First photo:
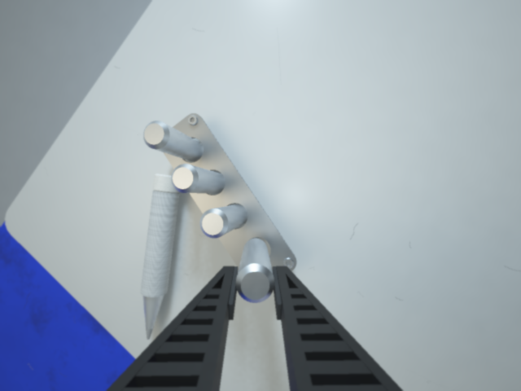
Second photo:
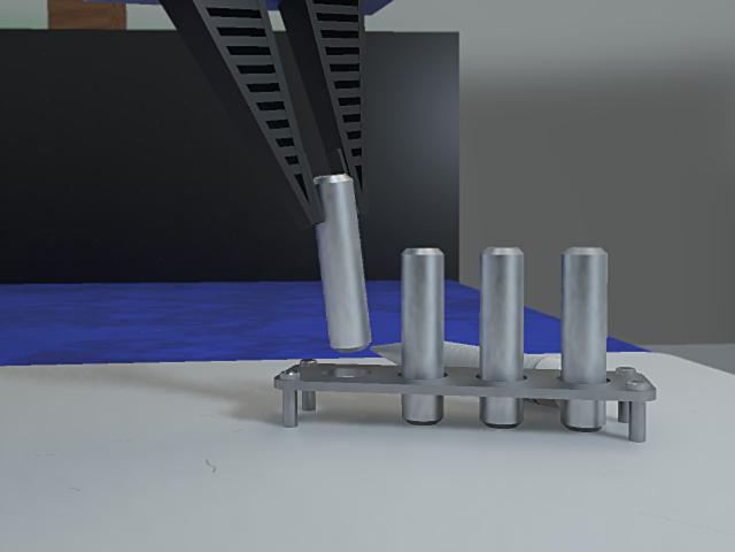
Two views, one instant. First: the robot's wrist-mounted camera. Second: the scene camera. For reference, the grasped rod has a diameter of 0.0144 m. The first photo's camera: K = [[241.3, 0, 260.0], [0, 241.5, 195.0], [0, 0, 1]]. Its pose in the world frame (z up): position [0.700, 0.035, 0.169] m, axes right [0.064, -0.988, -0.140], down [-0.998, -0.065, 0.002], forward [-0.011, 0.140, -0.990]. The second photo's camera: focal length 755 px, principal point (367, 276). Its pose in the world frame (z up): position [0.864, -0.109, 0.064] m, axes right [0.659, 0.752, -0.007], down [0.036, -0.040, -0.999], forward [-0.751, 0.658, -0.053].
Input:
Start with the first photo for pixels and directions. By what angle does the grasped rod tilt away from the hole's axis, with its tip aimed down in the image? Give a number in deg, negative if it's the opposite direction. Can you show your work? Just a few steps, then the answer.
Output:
Tip at (255, 249)
50 mm back along its center line: (255, 277)
If it were straight, that would be at (235, 277)
The difference has a component of 1.1 px up in the image
At about 2.51 px/mm, that's 1.1 / 2.51 = 0.4 mm
Its rear end leans asin(0.4 / 50) = 0° that way
Answer: 0

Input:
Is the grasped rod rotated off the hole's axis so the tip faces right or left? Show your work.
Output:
Tip at (255, 249)
50 mm back along its center line: (255, 277)
If it were straight, that would be at (235, 277)
The difference has a component of 19.7 px right
At about 2.46 px/mm, that's 19.7 / 2.46 = 8.0 mm
Its rear end leans asin(8.0 / 50) = 9° that way, so its tip points left
Answer: Left

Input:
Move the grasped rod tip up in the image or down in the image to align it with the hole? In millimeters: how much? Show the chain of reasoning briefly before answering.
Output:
Tip at (255, 249), hole at (257, 250)
Gap along the axis ≈ 8.7 mm
Pushed straight in, it lands at (257, 246)
Its miss has a component of 3.8 px up in the image
Scale that way ≈ 1.56 px/mm
Offset = 3.8 / 1.56 = 2.4 mm
Answer: 2.4 mm down

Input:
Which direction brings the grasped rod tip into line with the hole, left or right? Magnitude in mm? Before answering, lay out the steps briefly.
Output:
Tip at (255, 249), hole at (257, 250)
Gap along the axis ≈ 8.7 mm
Pushed straight in, it lands at (257, 246)
Its miss has a component of 0.0 px right
Scale that way ≈ 1.54 px/mm
Offset = 0.0 / 1.54 = 0.0 mm
Answer: 0.0 mm

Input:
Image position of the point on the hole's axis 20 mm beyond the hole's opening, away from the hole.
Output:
(252, 258)

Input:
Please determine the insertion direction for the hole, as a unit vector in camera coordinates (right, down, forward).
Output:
[0.14, 0.00, 0.99]

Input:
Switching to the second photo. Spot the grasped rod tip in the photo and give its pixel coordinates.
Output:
(351, 348)

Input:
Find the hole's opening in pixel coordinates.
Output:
(346, 372)

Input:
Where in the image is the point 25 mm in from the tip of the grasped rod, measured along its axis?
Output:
(342, 277)

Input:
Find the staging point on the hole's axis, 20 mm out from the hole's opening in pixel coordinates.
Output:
(346, 315)

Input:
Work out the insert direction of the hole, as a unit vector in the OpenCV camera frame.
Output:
[0.01, 1.00, 0.05]

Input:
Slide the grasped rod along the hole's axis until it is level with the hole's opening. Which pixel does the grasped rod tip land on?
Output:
(351, 373)

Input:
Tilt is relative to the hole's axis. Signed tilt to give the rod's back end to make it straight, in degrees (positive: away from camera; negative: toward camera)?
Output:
+7°

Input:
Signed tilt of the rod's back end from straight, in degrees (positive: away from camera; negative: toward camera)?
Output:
-7°
